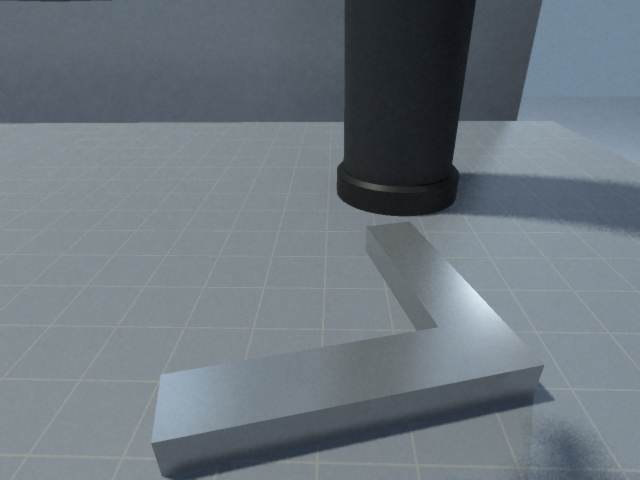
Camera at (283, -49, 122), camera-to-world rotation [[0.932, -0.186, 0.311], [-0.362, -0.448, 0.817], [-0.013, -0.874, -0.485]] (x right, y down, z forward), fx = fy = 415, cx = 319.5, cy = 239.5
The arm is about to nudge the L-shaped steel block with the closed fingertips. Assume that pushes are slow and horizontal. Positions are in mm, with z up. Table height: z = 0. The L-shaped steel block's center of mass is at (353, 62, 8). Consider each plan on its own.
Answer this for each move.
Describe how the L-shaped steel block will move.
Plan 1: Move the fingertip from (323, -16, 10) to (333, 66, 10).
It slides, and turns clockwise by about 25° (seen from above).
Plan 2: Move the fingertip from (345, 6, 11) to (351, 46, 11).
It slides along with almost no turn.
